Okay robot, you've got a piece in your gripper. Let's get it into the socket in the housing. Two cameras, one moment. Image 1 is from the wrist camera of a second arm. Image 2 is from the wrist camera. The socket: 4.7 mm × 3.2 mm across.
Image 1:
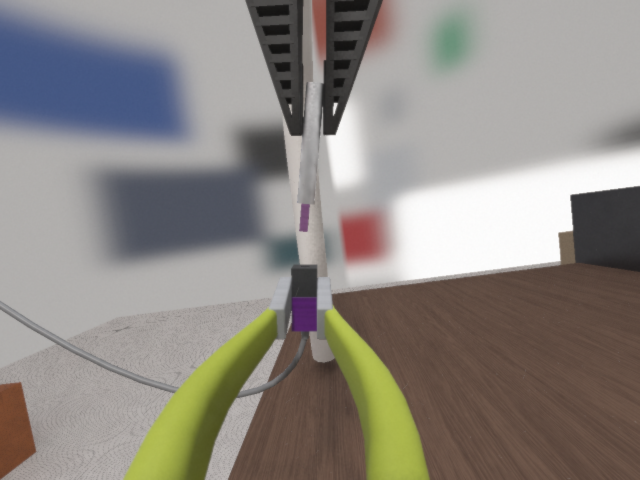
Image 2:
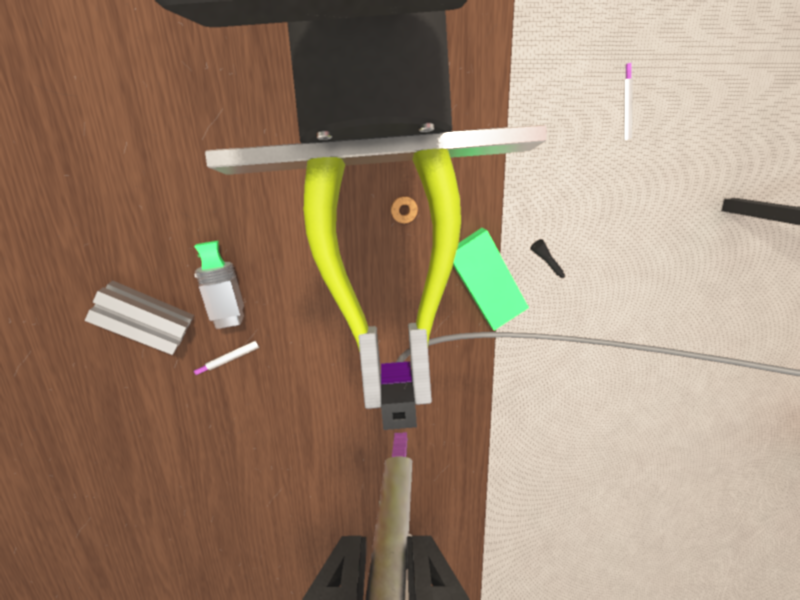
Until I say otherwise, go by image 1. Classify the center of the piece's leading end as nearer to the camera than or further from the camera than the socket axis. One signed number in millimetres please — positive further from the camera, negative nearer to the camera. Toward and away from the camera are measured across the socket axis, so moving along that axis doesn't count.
-5
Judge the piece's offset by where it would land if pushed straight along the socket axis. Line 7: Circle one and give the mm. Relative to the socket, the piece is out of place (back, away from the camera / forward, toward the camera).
Forward, toward the camera, 5 mm
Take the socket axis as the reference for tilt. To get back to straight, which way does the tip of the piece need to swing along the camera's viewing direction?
Toward the camera
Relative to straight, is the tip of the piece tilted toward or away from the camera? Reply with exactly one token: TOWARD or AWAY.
AWAY
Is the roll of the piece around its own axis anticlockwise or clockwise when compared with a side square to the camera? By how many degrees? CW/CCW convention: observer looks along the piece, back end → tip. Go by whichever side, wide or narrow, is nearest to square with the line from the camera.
Hard to tell from this view: somewhere between 30° clockwise and 26° anticlockwise. I'd look again from closer, or from another side.
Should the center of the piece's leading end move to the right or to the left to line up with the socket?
right
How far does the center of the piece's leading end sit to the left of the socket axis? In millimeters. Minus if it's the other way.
1
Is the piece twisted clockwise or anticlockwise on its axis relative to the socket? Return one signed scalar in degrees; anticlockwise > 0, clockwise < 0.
0
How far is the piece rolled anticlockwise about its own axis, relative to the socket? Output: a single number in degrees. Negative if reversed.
0
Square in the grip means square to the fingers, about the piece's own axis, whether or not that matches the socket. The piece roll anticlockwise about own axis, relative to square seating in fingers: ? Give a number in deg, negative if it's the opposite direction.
5
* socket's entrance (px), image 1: (304, 266)
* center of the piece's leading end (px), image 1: (303, 231)
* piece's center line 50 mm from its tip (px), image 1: (312, 125)
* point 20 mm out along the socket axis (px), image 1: (304, 228)
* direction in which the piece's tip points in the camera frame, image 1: [-0.09, 0.99, 0.14]
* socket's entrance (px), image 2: (399, 416)
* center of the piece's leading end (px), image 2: (401, 436)
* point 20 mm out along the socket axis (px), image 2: (401, 451)
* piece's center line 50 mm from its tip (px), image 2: (388, 562)
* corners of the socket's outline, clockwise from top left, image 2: (392, 413), (404, 412), (405, 419), (393, 420)
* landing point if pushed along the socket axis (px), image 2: (399, 405)
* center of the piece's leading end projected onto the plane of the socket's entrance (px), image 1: (303, 268)
